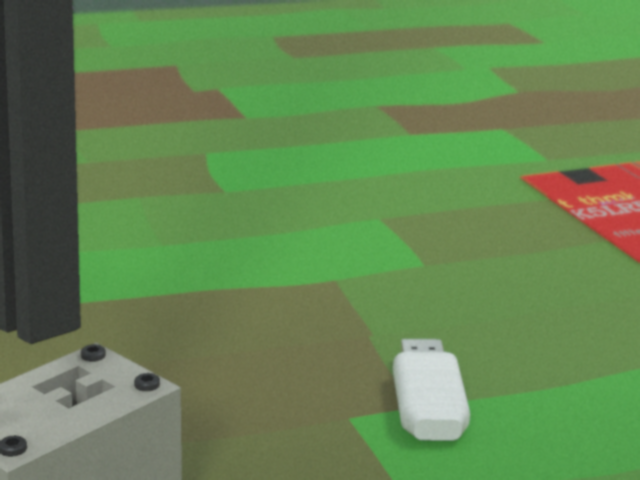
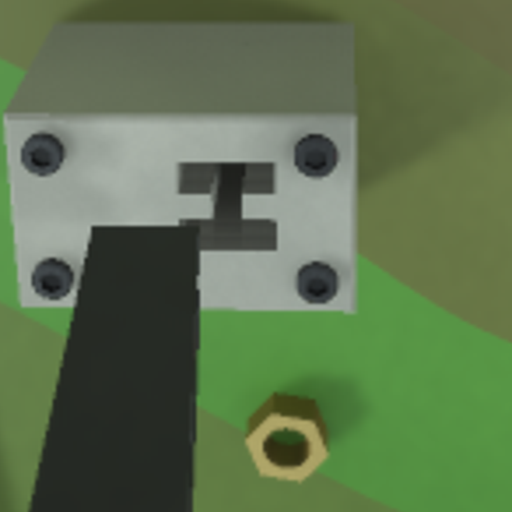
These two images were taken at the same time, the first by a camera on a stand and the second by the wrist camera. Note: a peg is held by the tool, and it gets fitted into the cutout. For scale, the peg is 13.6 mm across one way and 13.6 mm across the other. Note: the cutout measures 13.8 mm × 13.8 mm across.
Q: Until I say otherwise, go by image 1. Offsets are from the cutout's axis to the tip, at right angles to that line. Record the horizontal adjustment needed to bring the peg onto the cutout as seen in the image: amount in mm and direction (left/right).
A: 7.3 mm right

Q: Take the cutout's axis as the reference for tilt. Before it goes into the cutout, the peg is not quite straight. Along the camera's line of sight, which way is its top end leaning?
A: Away from the camera

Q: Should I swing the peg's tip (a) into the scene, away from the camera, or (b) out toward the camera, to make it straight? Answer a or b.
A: a

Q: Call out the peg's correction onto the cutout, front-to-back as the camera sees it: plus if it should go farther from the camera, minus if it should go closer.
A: +5.1 mm

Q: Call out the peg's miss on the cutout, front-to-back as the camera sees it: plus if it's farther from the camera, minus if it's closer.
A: -5.1 mm

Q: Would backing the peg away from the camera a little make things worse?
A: No
